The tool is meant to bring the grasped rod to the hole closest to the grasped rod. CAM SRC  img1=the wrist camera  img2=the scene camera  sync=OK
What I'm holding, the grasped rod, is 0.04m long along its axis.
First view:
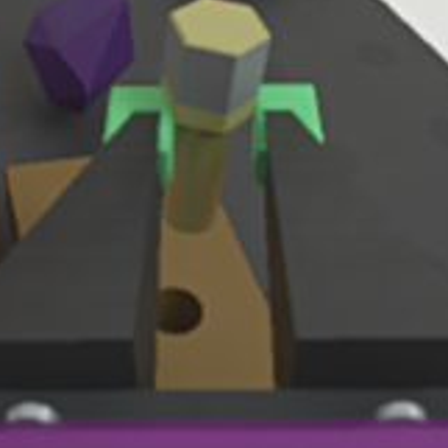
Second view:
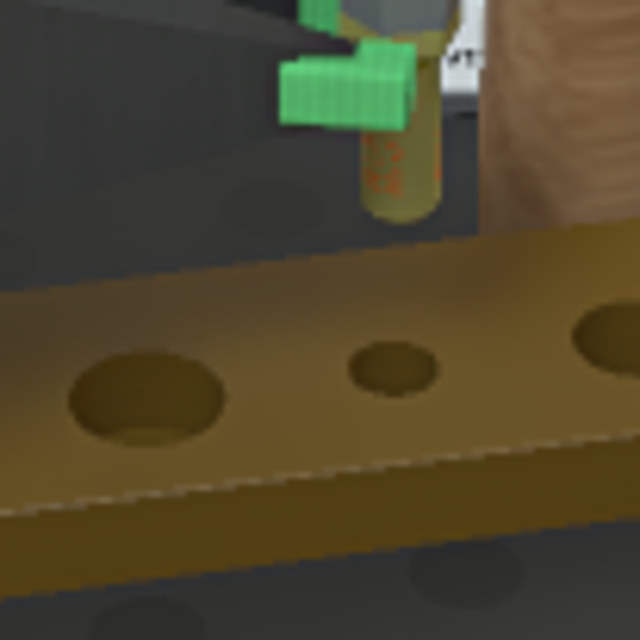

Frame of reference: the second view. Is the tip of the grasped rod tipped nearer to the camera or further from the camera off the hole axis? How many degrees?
0 degrees

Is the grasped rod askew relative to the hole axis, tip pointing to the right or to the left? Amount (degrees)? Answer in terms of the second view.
0 degrees
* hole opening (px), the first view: (174, 310)
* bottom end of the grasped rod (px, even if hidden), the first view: (188, 218)
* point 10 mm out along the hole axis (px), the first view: (179, 277)
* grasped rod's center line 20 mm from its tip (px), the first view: (202, 131)
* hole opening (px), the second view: (393, 368)
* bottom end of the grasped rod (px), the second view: (400, 205)
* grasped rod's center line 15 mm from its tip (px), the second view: (401, 103)
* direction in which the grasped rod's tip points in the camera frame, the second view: [0.02, 0.85, 0.52]
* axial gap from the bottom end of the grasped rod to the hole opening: 0.0250 m
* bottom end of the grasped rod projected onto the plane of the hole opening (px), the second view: (398, 368)
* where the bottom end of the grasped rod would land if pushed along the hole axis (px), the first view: (174, 307)
